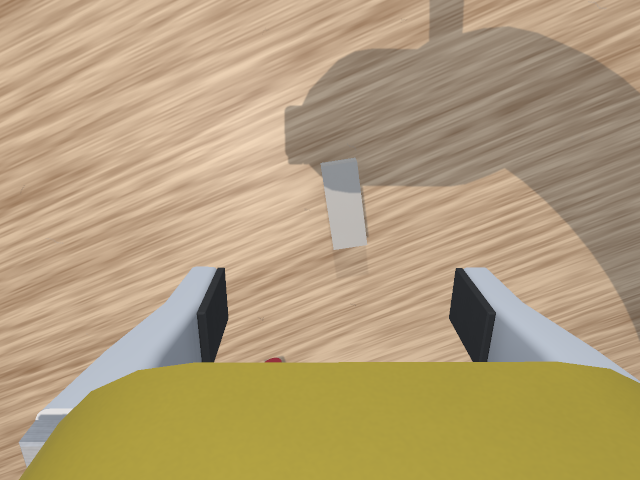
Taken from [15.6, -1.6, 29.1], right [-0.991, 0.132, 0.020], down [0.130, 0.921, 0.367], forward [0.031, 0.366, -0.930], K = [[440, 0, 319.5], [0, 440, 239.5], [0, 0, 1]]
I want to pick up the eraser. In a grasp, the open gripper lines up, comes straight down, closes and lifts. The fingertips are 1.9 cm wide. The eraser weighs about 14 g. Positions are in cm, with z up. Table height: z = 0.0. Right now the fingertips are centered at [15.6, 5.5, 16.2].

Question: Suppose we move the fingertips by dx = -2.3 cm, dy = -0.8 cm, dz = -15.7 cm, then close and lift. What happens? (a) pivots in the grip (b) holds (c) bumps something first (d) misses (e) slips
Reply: b

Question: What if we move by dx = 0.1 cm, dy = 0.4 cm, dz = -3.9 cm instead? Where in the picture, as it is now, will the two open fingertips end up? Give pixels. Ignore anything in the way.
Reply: [244, 258] and [422, 258]

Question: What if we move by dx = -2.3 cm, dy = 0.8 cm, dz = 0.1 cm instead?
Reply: [299, 306] and [522, 306]

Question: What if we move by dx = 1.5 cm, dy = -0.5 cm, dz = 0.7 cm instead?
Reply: [172, 297] and [410, 297]
